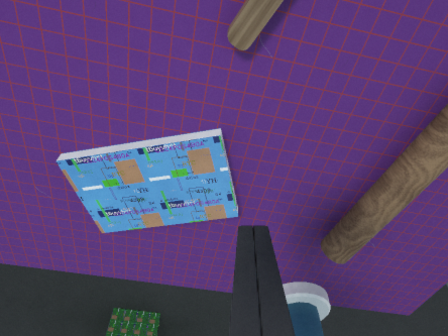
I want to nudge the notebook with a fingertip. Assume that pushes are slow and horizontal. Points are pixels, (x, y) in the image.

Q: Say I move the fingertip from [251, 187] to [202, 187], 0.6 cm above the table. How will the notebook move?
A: It slides along with almost no turn.
